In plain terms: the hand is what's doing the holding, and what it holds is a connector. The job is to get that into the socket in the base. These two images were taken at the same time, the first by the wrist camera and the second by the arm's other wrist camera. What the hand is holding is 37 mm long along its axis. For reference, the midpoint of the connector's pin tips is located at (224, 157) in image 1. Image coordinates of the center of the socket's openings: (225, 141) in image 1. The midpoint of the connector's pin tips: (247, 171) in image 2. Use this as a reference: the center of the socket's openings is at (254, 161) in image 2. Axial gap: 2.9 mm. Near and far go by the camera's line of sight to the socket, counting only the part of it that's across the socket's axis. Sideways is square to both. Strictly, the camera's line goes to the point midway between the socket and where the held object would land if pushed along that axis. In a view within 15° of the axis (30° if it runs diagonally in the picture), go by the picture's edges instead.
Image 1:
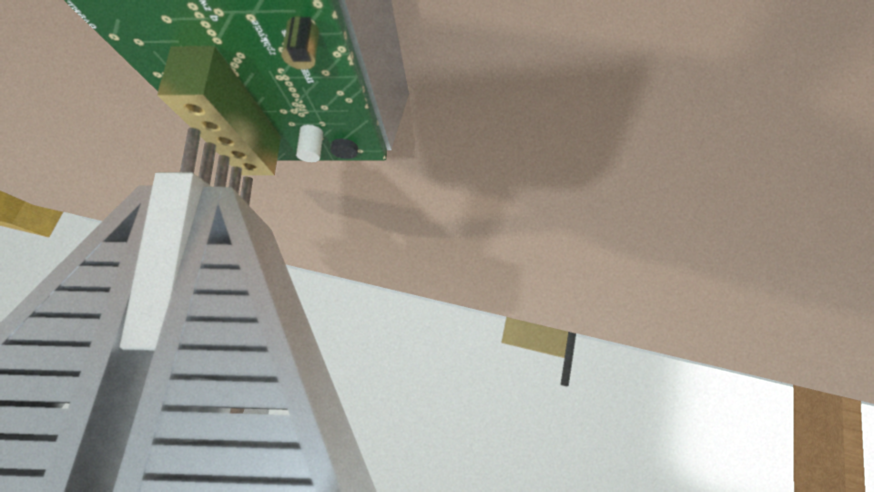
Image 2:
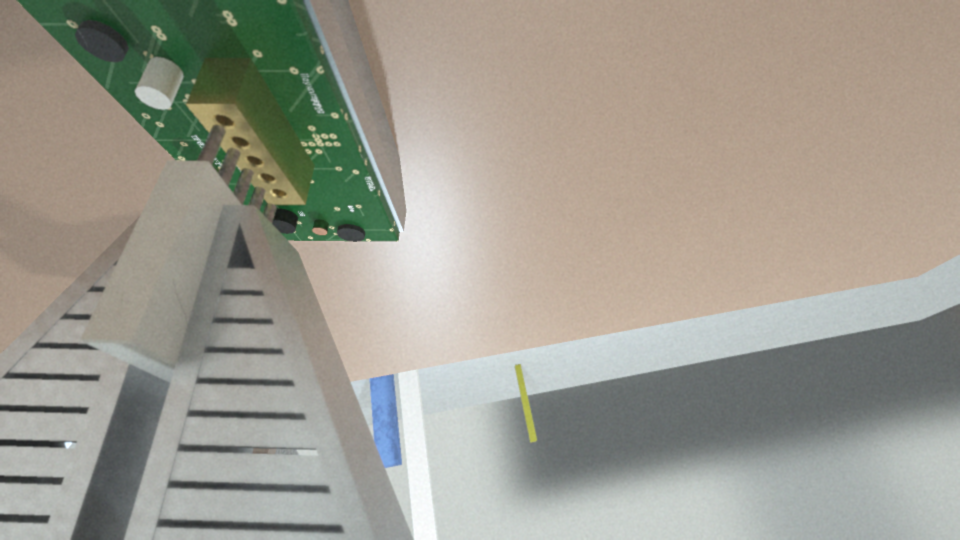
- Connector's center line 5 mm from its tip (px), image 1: (220, 180)
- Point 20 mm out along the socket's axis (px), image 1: (204, 237)
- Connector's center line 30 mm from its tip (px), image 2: (189, 329)
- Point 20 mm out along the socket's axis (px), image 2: (224, 259)
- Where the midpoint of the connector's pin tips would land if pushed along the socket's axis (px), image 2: (252, 158)
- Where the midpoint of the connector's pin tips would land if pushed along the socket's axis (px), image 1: (227, 144)

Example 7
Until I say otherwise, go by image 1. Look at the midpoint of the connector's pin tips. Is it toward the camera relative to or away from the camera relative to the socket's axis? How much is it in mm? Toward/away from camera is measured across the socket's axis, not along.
Away, 0.7 mm

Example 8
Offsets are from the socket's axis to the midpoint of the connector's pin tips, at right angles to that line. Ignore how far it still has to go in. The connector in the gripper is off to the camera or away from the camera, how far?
Away from the camera, 0.7 mm.

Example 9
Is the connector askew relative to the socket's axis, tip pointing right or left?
Left

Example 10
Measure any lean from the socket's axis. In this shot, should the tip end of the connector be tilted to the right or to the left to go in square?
It should be tilted to the right.

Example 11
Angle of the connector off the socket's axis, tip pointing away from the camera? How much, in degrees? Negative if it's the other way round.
-3

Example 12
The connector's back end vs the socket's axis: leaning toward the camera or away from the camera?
Away

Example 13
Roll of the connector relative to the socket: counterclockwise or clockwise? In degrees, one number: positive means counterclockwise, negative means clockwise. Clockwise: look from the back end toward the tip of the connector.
-2

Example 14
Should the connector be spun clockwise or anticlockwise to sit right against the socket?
anticlockwise
